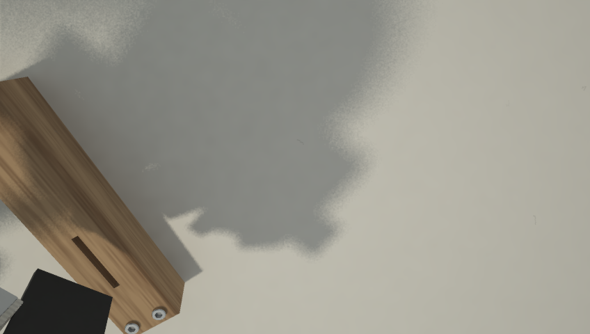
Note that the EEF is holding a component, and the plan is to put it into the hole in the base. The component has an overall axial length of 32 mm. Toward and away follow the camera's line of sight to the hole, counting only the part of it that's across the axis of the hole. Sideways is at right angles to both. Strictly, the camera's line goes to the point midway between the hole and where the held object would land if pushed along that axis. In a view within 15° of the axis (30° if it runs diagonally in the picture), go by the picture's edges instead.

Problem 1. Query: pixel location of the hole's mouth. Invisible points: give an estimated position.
(96, 262)
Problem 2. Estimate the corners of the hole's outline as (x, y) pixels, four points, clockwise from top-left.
(71, 239), (77, 235), (120, 285), (113, 288)
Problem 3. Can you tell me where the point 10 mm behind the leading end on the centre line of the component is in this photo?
(66, 309)
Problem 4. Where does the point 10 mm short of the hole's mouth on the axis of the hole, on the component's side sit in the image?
(86, 279)
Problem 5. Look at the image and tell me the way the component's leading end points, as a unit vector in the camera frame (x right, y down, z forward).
[-0.26, -0.45, 0.86]
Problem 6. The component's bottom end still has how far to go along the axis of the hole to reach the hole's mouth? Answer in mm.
17.3 mm
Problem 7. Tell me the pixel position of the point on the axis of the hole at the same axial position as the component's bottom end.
(78, 293)
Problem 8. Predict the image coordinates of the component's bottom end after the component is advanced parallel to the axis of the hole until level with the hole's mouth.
(93, 255)
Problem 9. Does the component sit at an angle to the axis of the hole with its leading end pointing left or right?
Left
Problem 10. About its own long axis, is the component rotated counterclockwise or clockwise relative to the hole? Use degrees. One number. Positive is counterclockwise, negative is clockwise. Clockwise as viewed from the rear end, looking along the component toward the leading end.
22
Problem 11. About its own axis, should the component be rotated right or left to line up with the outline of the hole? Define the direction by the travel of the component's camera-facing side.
Right
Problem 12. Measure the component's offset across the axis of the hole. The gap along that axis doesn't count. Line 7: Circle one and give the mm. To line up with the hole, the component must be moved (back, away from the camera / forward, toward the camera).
Back, away from the camera, 2.5 mm
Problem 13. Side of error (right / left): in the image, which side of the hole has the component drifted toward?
Left
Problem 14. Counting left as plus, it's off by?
2.1 mm
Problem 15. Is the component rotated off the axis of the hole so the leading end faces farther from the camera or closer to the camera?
Closer
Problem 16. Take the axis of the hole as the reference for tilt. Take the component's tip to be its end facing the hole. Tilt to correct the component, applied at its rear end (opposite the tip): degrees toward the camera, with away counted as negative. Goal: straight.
4°
